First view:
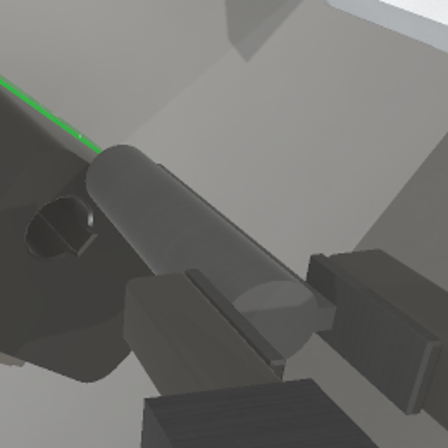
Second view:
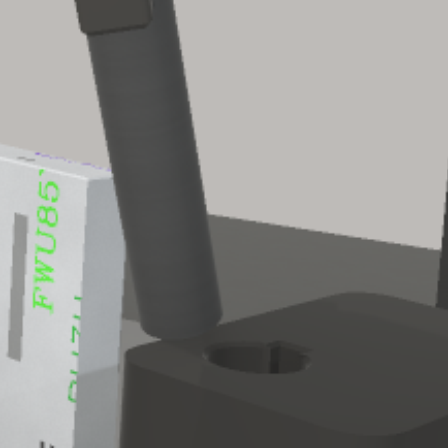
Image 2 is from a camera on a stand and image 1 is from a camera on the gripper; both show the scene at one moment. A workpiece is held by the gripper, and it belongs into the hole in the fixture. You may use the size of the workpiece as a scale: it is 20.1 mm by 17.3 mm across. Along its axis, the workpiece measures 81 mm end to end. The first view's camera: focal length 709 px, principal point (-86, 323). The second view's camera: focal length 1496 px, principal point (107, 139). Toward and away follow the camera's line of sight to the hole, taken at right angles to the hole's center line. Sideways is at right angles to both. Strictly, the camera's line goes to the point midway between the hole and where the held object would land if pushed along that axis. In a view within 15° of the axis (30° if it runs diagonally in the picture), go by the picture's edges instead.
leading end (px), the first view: (117, 176)
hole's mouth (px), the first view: (59, 229)
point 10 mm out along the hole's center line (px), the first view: (77, 249)
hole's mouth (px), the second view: (256, 356)
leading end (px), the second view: (181, 317)
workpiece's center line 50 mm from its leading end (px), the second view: (142, 94)
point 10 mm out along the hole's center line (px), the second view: (260, 307)
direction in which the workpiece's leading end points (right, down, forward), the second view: [0.17, 0.90, 0.39]
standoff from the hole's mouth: 3.1 mm
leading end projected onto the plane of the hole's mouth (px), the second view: (180, 331)
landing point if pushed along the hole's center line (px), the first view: (111, 171)
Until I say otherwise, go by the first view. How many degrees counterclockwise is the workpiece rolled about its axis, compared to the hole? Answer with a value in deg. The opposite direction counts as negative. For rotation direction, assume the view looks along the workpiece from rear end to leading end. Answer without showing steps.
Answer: +40
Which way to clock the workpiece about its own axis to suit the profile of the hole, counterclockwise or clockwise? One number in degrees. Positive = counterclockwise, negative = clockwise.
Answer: -40
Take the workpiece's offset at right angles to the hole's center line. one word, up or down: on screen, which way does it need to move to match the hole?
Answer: down
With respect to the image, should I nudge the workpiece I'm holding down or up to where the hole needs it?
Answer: down
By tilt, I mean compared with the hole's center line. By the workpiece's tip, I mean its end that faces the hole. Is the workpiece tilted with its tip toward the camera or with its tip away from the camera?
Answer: It's tilted 19° with its tip away from the camera.
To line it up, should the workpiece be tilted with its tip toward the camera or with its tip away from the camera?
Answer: Tilt it 19° with its tip toward the camera.
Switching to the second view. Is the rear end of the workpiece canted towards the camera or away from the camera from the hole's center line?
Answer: towards
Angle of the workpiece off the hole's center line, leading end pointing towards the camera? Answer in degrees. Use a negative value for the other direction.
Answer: -16
